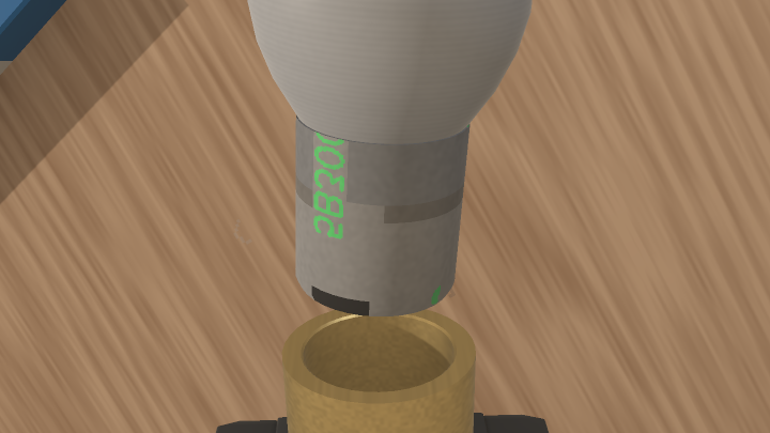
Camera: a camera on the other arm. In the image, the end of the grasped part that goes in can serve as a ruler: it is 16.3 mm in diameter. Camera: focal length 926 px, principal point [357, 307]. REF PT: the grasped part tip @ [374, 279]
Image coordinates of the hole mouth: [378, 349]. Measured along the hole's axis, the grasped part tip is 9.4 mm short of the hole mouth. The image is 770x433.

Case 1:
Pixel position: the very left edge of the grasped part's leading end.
[299, 276]

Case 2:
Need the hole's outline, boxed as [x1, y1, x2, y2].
[303, 313, 454, 390]

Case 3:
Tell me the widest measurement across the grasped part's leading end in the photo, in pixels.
150

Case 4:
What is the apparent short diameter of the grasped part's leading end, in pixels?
70

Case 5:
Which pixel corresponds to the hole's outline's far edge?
[377, 313]

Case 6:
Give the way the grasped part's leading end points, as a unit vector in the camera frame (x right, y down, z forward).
[-0.04, 0.87, 0.49]

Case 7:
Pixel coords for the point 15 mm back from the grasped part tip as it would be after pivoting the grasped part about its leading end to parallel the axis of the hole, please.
[371, 137]

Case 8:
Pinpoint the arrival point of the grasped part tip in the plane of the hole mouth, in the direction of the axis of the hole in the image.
[376, 357]

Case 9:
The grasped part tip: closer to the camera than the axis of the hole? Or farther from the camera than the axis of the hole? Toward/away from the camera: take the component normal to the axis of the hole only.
closer

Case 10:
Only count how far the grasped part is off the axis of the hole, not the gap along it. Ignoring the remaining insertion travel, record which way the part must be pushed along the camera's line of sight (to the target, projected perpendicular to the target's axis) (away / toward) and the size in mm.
Away, 1.7 mm

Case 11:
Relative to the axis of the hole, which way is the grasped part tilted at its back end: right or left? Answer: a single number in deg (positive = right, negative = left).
+4

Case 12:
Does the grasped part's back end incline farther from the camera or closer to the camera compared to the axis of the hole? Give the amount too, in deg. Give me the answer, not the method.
1 degree closer
